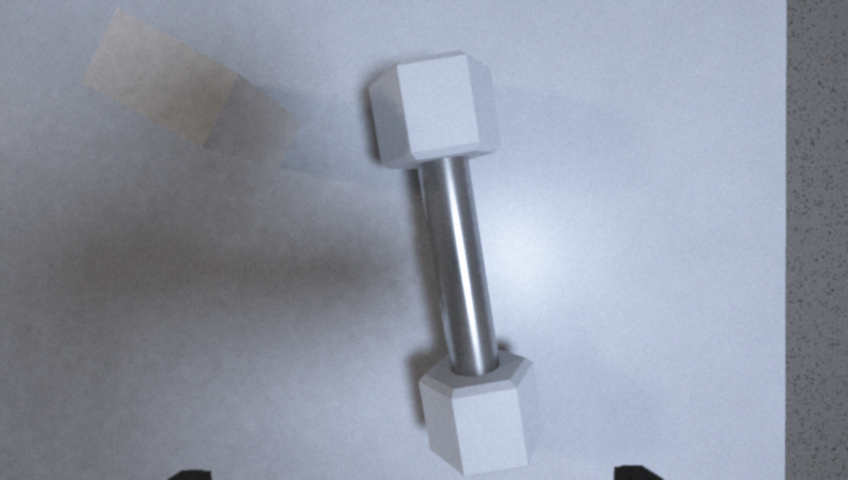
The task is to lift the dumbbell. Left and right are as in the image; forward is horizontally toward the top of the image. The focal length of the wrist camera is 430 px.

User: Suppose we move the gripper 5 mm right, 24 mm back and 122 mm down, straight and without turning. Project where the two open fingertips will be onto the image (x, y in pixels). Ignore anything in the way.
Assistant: [338, 372] and [511, 371]

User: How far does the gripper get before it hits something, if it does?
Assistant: About 99 mm

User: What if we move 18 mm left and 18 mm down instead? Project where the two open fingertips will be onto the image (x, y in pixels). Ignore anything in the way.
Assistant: [174, 435] and [511, 432]

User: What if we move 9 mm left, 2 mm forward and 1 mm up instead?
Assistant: [168, 475] and [576, 470]

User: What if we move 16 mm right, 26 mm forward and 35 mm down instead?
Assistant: [318, 317] and [612, 316]

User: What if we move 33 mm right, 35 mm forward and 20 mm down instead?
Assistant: [370, 298] and [704, 297]

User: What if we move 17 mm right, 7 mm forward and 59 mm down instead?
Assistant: [337, 353] and [584, 352]

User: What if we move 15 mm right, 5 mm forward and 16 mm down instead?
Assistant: [302, 419] and [643, 416]
